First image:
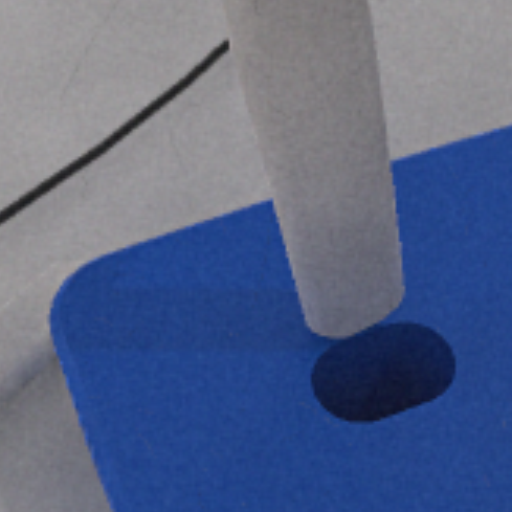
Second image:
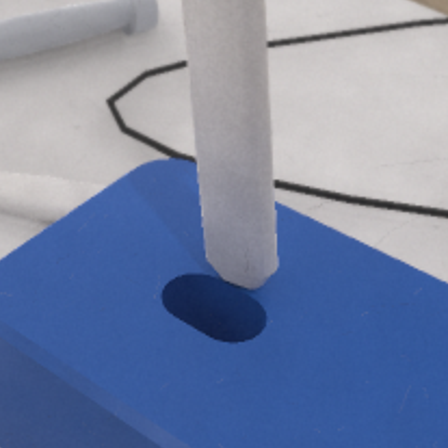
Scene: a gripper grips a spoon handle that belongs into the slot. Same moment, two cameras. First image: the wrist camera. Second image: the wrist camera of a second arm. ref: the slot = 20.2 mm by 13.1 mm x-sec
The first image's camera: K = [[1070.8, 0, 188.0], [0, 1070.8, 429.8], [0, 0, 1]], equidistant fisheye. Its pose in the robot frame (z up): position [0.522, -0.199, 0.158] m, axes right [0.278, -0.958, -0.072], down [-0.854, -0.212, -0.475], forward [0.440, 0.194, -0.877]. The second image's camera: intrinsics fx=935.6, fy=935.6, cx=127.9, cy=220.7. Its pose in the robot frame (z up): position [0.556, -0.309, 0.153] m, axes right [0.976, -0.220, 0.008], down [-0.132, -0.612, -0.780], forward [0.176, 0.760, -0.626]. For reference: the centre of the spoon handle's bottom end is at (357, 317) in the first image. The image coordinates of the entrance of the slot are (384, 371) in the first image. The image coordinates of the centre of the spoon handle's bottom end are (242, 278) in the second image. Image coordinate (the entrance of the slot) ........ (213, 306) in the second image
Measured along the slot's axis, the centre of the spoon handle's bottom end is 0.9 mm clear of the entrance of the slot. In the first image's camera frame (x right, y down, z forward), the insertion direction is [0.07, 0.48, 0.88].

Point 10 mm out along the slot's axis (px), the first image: (390, 329)
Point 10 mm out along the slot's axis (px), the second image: (217, 264)
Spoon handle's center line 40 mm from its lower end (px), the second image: (228, 78)
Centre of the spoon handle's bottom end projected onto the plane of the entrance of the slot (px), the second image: (242, 281)
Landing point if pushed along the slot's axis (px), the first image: (357, 320)
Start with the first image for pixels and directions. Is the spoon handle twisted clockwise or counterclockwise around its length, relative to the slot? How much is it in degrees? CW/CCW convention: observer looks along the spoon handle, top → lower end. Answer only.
Counterclockwise, 1°
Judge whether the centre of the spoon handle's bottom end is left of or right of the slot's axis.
Left
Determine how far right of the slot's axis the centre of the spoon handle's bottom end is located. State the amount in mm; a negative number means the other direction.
-4.6
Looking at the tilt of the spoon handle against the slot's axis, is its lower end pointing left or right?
Right
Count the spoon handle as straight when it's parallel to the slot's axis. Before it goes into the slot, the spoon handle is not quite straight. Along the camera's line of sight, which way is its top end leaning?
Toward the camera
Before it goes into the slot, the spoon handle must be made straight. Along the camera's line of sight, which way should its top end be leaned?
Away from the camera
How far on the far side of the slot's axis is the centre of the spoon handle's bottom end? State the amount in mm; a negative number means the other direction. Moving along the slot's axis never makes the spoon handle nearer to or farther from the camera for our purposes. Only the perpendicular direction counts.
7.5
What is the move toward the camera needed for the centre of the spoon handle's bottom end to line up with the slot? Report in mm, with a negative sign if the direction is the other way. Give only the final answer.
7.5
